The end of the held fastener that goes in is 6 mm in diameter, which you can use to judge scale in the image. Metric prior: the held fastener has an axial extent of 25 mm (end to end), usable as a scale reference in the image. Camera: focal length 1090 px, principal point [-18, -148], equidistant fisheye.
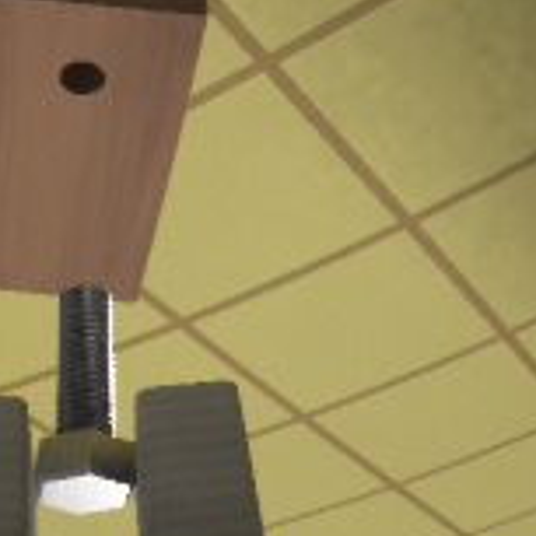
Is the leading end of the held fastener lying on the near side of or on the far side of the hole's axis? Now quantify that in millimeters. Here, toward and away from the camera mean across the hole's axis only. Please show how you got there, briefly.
Tip at [85, 297], hole at [82, 78]
Gap along the axis ≈ 37.6 mm
Pushed straight in, it lands at [96, 71]
Its miss has a component of 7.0 px to the near side
Scale that way ≈ 5.41 px/mm
Offset = 7.0 / 5.41 = 1.3 mm
So: 1.3 mm to the near side
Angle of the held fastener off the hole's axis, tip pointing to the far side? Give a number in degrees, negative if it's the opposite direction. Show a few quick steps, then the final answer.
If it were straight, the held fastener would be seen about 54° from end-on
It's seen about 55° from end-on
Its tail end leans 55 - 54 = 1° to the far side, so its tip points to the near side
So: -1
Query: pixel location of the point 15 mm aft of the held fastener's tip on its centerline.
[84, 413]
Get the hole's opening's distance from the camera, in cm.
14.9 cm
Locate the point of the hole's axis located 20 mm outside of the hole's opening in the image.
[75, 187]
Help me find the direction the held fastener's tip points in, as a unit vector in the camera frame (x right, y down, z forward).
[0.06, -0.52, 0.85]
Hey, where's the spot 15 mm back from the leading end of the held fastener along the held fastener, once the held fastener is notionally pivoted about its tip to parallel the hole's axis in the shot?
[77, 412]
